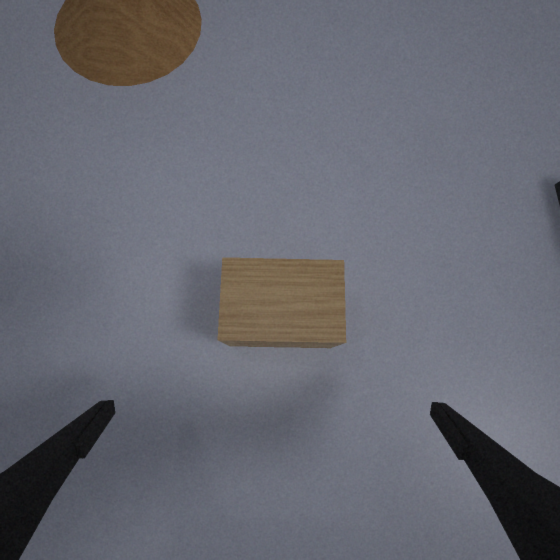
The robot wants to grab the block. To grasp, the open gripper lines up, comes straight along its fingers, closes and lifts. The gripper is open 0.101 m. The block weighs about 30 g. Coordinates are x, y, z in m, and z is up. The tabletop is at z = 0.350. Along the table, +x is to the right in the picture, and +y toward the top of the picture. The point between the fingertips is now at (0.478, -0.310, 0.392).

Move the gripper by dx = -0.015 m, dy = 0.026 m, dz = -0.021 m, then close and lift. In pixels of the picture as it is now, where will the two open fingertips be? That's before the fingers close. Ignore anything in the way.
(106, 331) and (363, 333)

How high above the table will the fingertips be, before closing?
0.022 m

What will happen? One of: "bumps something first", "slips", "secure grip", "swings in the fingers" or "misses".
slips
